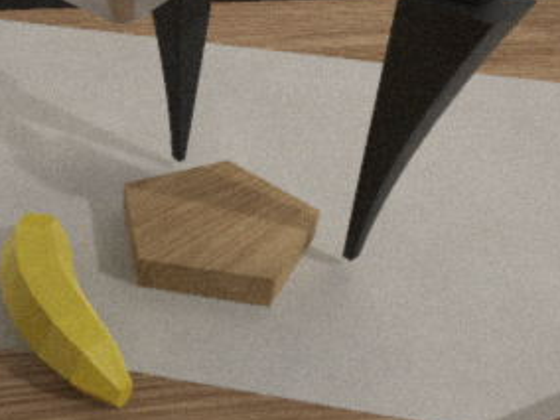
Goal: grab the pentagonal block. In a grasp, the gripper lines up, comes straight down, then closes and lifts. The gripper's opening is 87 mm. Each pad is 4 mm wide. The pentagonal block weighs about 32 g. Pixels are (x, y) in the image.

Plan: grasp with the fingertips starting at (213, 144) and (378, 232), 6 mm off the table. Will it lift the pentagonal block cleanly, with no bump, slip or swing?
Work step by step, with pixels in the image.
Way in: clear.
Between the pads: nothing. They close 12 mm to the side of it.
Answer: No.
